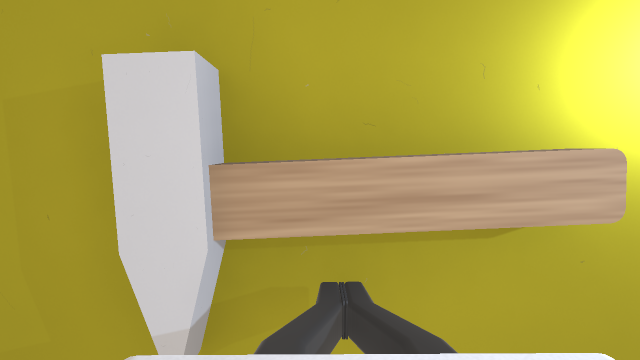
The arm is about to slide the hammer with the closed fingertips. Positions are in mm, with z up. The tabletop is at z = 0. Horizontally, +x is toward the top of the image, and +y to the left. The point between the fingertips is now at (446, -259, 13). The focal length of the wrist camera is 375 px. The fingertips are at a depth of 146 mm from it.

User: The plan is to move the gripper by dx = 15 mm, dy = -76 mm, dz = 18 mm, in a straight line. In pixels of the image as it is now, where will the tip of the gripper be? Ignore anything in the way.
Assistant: (567, 275)

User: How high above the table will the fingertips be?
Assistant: 31 mm

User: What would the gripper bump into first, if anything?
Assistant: Nothing

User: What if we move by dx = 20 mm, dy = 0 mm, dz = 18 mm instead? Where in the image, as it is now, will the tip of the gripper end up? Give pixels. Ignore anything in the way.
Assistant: (345, 261)

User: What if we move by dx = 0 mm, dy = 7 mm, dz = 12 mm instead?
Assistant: (325, 311)

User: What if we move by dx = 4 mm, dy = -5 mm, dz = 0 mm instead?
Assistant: (353, 288)
